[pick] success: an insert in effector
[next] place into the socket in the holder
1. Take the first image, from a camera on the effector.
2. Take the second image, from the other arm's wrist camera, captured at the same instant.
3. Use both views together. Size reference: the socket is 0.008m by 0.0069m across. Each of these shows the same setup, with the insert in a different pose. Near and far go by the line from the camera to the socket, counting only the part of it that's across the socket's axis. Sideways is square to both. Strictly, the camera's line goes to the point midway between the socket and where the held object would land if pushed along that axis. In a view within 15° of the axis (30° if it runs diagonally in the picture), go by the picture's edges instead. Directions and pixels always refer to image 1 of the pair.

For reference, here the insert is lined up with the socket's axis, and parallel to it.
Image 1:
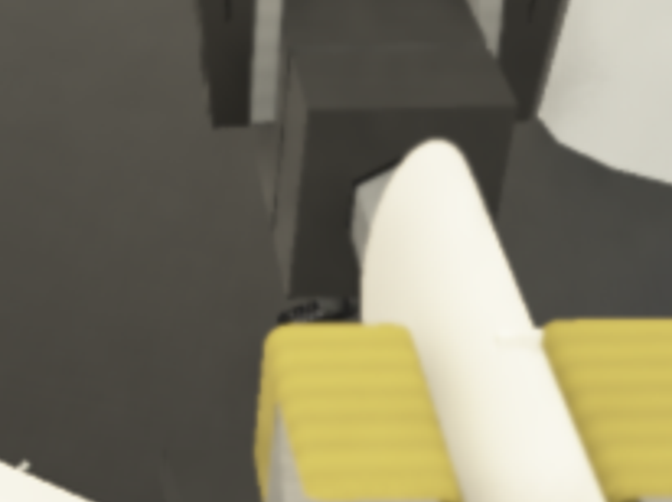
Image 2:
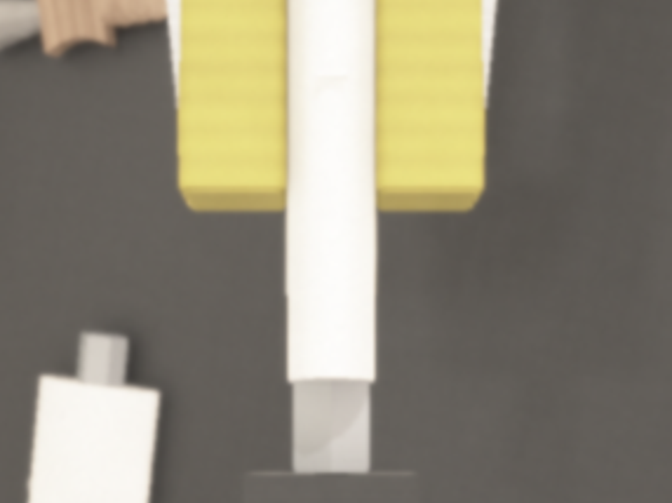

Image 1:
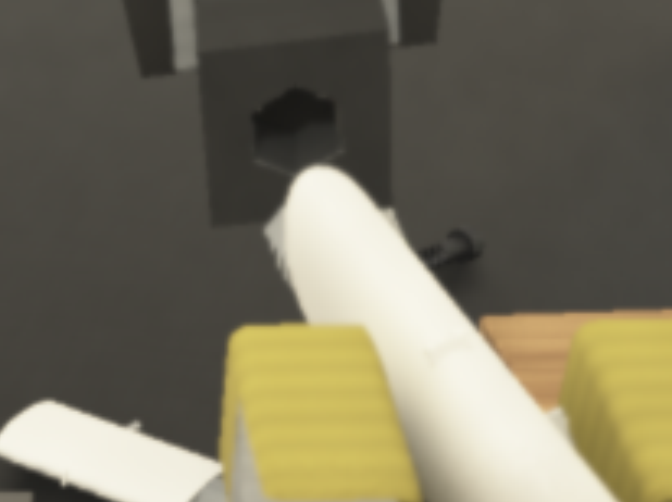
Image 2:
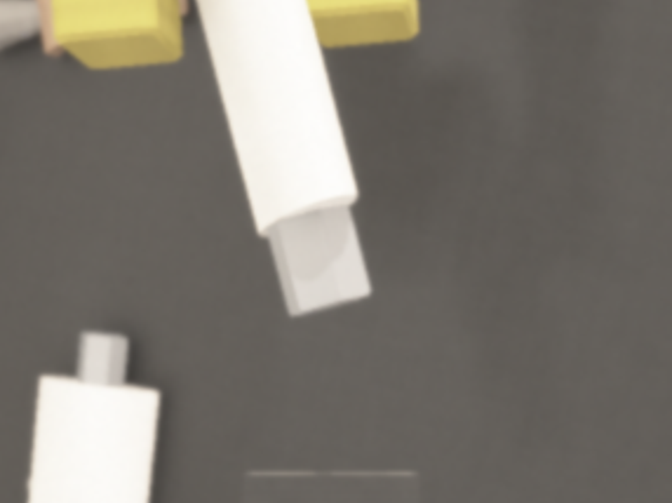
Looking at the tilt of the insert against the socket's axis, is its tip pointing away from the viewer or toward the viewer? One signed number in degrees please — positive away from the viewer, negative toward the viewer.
0.6
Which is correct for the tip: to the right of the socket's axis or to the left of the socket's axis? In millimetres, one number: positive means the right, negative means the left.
0.1
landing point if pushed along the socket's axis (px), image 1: (297, 132)
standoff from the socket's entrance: 14.6 mm

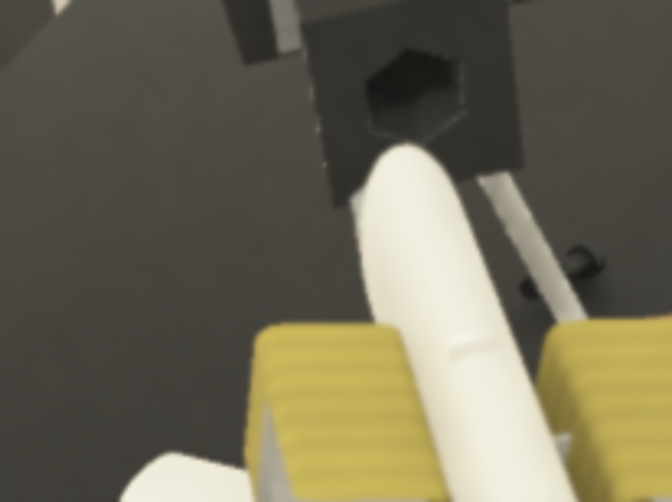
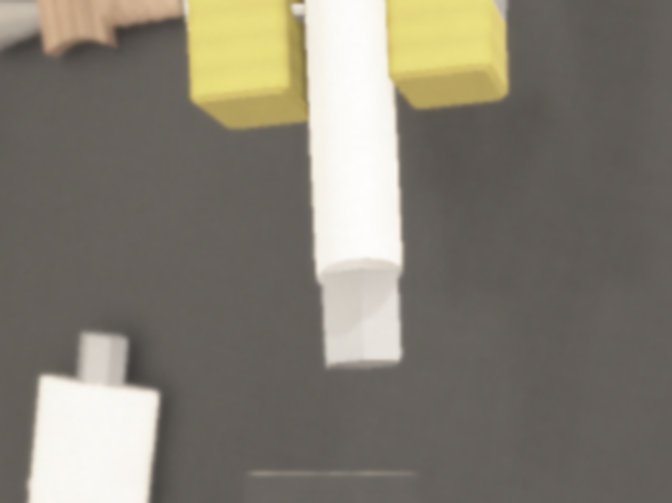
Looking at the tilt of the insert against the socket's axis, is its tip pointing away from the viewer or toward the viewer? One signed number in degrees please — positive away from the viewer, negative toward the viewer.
-3.3
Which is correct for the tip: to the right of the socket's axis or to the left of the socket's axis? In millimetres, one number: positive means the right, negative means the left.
-3.2
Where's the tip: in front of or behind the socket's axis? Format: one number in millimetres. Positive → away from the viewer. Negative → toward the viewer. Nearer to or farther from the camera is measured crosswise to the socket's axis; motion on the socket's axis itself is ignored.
3.3
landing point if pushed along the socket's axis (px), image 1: (383, 147)
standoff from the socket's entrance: 9.7 mm

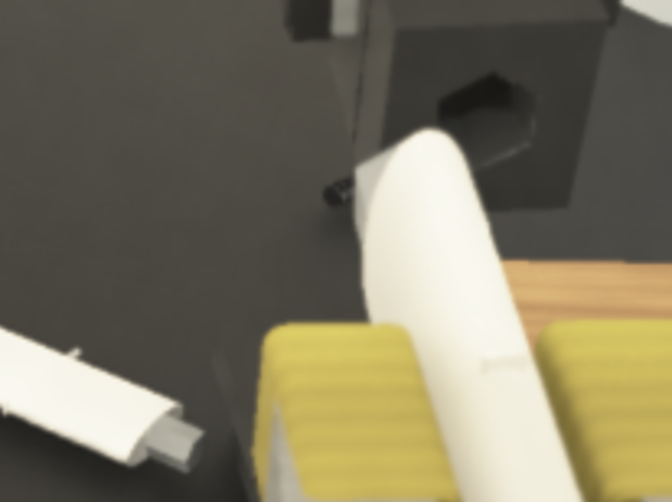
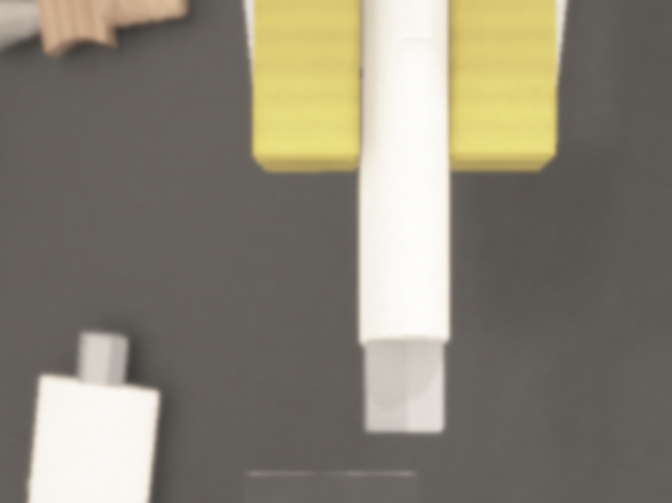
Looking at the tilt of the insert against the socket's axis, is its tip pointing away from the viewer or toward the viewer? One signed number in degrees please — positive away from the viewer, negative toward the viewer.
-0.4
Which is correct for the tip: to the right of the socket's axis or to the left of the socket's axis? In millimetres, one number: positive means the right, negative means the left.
-6.9
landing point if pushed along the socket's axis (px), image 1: (391, 156)
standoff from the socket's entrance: 3.7 mm
